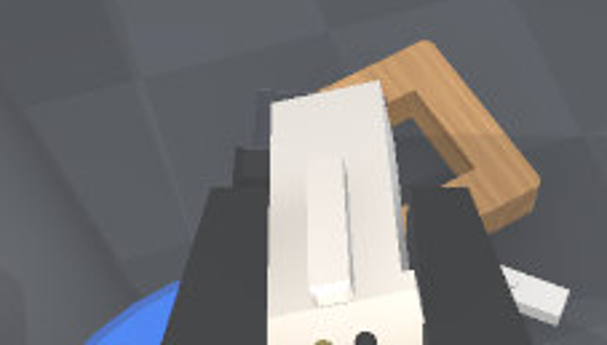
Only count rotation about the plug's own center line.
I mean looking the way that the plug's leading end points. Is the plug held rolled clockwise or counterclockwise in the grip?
Counterclockwise
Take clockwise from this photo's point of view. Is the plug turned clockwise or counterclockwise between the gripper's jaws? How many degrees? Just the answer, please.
Counterclockwise, 14°
